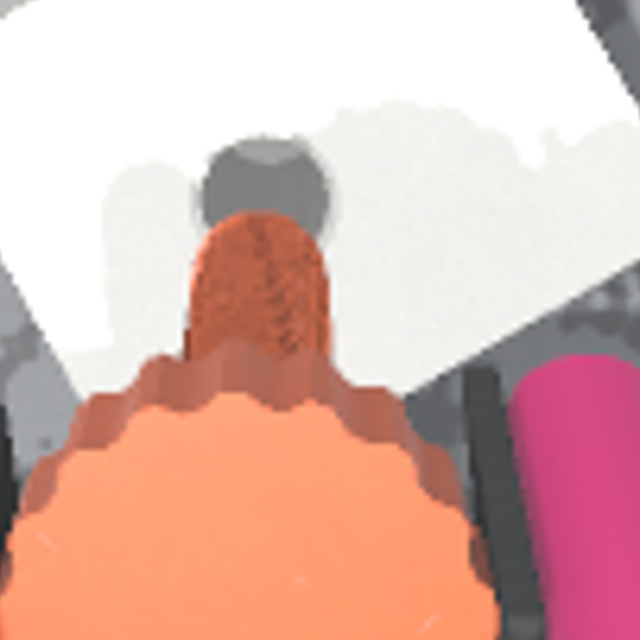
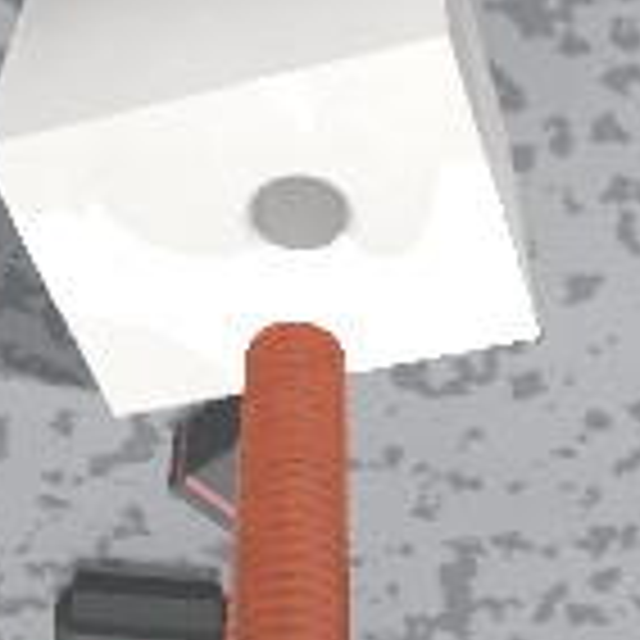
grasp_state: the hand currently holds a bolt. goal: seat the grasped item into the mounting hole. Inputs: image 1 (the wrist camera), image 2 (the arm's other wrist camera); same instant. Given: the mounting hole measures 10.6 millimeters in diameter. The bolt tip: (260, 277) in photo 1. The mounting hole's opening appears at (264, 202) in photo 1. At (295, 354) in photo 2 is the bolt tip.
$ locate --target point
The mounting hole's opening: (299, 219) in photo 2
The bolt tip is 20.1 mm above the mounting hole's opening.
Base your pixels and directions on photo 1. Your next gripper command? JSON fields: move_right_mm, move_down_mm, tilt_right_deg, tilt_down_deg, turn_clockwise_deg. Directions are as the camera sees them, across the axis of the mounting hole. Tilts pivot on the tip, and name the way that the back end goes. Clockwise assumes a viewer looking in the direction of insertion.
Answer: {"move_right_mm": 0.0, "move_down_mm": 0.0, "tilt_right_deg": 0, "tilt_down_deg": -1, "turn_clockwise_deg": 0}
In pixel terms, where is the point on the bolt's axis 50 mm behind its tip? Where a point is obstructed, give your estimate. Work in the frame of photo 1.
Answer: (247, 598)
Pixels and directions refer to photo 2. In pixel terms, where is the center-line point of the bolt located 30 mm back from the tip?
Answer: (287, 624)
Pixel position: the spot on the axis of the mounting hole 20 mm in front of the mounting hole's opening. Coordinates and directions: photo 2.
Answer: (295, 353)
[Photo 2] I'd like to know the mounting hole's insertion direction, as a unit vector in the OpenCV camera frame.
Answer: [0.06, -0.54, 0.84]
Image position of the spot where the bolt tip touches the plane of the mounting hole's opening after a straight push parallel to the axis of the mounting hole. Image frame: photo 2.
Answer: (299, 219)
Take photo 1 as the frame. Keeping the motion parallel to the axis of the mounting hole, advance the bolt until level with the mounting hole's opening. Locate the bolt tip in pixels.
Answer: (264, 202)
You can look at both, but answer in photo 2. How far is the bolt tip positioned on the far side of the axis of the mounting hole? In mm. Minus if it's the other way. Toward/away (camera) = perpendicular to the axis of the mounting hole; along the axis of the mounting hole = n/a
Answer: 0
